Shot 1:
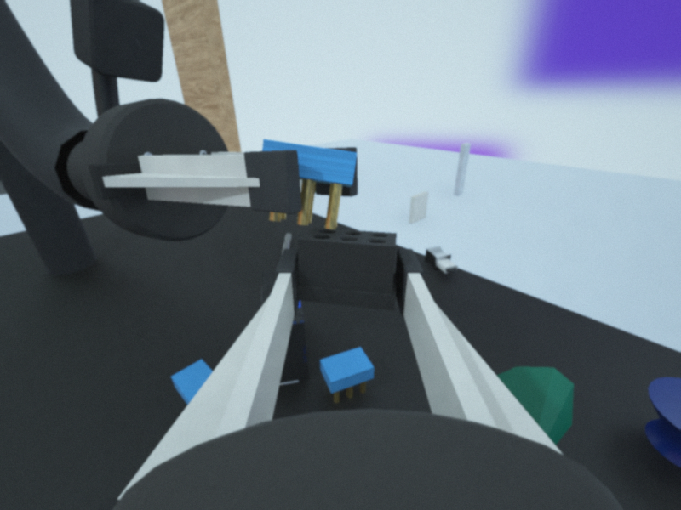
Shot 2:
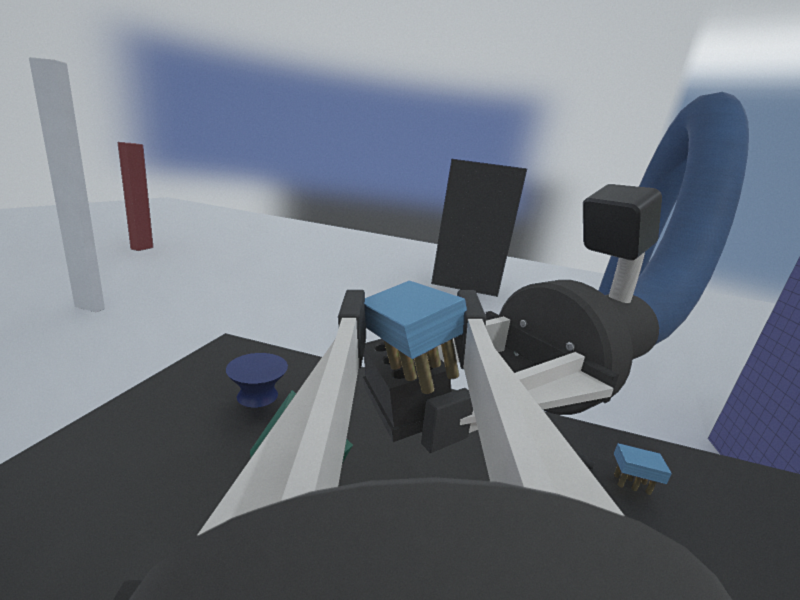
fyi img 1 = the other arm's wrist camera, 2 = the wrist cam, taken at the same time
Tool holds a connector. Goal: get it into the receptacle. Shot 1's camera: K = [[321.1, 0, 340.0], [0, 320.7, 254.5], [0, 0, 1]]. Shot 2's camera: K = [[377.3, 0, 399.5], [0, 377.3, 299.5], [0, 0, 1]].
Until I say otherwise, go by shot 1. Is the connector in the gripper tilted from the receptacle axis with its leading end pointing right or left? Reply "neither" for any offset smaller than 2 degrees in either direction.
Left
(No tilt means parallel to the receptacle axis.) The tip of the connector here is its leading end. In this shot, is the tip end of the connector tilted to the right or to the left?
It's tilted to the left.
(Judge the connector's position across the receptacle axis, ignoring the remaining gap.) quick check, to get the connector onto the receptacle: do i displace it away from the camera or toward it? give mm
toward the camera, 3.8 mm
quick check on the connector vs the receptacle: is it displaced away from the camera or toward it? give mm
away from the camera, 3.8 mm
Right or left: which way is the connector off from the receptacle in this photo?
It's off to the left.
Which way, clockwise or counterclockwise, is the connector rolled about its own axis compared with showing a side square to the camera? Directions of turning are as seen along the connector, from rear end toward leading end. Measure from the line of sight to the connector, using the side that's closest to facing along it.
Clockwise
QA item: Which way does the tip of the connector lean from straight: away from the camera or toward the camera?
The tip leans 5° toward the camera.
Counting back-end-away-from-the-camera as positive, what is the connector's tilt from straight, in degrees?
5 degrees
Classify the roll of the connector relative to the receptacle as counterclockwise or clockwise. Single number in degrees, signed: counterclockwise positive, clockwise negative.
9
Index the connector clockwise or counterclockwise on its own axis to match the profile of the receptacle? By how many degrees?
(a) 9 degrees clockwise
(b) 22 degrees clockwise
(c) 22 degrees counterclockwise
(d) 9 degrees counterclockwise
a
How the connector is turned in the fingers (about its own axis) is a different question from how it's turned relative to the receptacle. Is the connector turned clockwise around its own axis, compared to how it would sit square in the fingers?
No
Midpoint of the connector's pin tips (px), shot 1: (304, 223)
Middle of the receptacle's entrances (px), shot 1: (350, 236)
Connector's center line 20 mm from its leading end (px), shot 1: (310, 177)
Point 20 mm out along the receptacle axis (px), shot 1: (352, 190)
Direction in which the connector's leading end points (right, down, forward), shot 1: [-0.14, 0.97, 0.18]
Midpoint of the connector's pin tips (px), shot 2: (423, 370)
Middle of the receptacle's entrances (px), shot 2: (402, 355)
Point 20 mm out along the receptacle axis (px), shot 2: (399, 316)
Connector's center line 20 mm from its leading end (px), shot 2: (413, 327)
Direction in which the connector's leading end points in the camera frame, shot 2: [0.21, 0.91, 0.36]
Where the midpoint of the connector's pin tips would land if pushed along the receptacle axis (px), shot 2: (424, 380)
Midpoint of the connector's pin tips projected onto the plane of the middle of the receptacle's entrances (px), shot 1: (304, 233)
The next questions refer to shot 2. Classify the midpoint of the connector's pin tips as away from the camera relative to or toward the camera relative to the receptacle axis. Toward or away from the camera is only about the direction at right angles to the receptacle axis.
Toward
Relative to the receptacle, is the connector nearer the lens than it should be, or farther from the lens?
Nearer
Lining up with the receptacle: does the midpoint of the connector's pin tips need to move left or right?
Left
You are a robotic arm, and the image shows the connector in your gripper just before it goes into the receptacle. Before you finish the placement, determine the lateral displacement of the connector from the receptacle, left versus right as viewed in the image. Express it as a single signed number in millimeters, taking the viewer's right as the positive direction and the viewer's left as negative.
+8.3 mm
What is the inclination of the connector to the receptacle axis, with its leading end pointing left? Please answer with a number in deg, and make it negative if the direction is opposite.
-8
